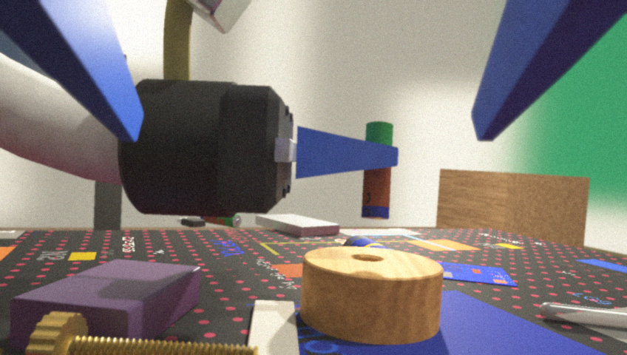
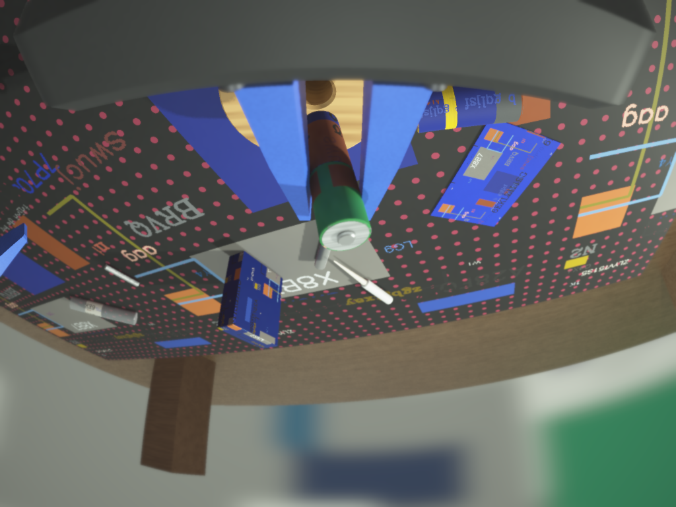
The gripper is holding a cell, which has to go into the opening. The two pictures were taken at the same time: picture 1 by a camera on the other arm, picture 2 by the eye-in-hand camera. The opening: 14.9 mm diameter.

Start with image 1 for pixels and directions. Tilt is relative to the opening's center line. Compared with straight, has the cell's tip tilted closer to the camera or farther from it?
Closer to the camera.
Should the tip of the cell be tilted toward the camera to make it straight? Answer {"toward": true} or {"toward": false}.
{"toward": false}
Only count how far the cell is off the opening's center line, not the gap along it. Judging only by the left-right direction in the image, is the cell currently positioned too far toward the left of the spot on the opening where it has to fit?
No
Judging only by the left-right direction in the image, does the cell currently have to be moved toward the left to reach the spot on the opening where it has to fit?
Yes
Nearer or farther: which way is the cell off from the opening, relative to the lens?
Farther
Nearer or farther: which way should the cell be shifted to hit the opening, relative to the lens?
Nearer
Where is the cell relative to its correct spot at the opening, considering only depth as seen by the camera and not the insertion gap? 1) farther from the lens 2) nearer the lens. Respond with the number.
1
